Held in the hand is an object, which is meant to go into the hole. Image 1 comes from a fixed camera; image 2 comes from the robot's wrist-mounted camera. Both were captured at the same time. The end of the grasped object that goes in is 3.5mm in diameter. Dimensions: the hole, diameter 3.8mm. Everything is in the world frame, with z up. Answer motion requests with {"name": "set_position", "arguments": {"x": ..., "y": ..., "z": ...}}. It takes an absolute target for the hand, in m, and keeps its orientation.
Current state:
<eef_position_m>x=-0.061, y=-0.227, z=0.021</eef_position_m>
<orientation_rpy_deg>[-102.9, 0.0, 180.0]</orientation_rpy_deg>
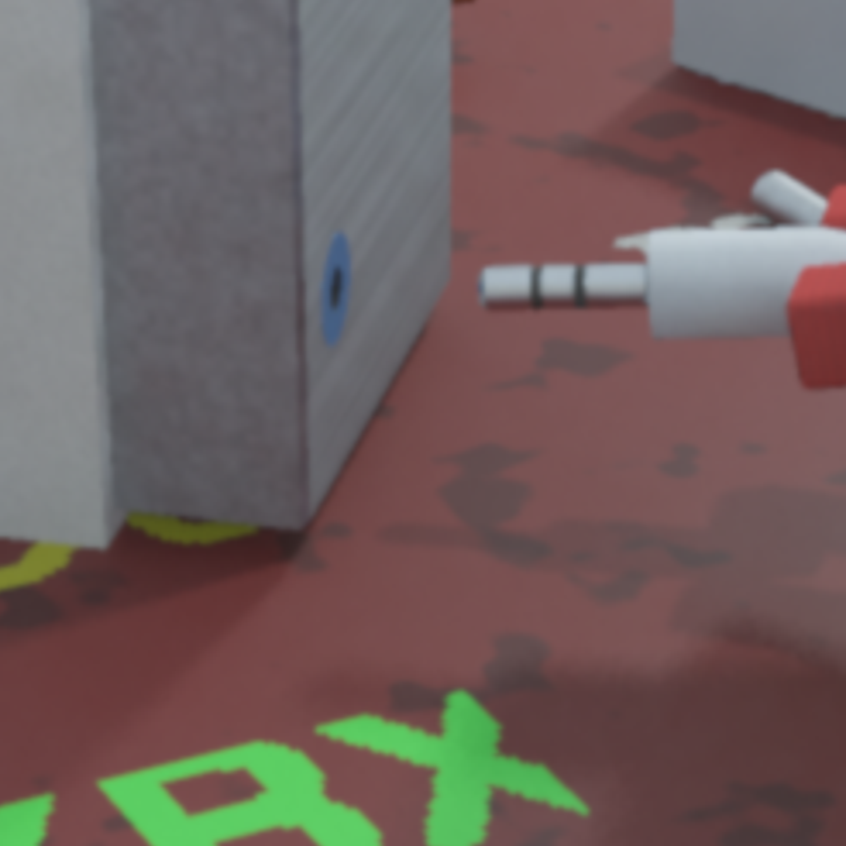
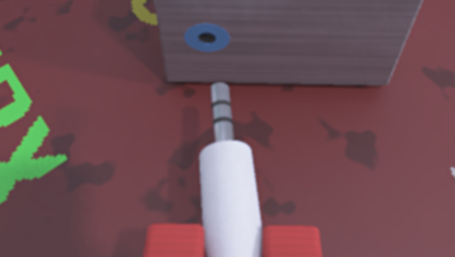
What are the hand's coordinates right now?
x=-0.061, y=-0.227, z=0.021

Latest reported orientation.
[-102.9, 0.0, 180.0]

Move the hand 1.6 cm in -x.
{"name": "set_position", "arguments": {"x": -0.077, "y": -0.227, "z": 0.021}}
